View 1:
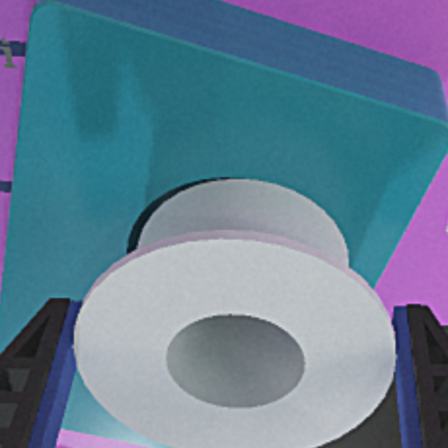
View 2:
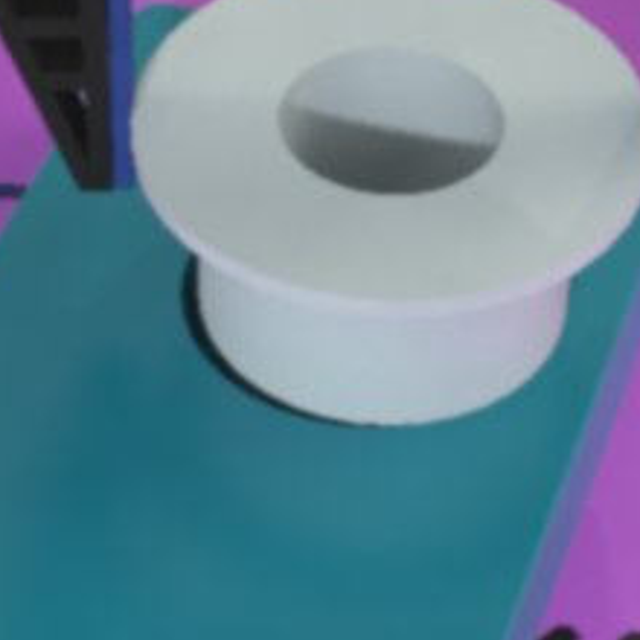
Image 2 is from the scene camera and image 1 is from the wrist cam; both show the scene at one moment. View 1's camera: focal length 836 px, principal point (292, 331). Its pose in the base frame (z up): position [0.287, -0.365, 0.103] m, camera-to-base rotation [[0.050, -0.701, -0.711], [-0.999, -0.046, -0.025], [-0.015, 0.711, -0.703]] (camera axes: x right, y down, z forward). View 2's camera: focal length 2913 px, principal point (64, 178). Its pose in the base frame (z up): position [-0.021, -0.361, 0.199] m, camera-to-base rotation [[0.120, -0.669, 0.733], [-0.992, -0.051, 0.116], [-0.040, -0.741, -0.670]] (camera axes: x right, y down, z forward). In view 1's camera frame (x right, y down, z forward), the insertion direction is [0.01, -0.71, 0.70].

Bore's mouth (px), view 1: (233, 265)
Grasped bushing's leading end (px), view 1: (243, 266)
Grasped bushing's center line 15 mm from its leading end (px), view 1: (238, 327)
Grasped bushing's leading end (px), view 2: (381, 291)
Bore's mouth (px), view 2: (363, 292)
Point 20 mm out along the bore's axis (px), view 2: (369, 144)
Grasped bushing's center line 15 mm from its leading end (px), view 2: (387, 180)
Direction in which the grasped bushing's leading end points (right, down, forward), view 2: [0.04, 0.74, 0.67]
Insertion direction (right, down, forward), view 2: [0.04, 0.74, 0.67]
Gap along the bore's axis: 0.2 mm
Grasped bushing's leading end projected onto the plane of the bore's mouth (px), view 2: (381, 292)
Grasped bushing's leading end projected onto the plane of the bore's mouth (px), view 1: (243, 265)

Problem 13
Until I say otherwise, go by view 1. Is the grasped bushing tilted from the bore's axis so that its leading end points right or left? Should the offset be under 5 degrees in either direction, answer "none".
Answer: none

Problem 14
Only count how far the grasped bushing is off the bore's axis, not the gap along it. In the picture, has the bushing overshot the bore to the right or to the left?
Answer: It has overshot to the right.

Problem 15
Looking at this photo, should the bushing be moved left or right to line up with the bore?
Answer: It should be moved left.

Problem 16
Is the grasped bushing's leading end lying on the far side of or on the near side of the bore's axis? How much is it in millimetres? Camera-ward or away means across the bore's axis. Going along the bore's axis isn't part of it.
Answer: 0.2 mm to the near side
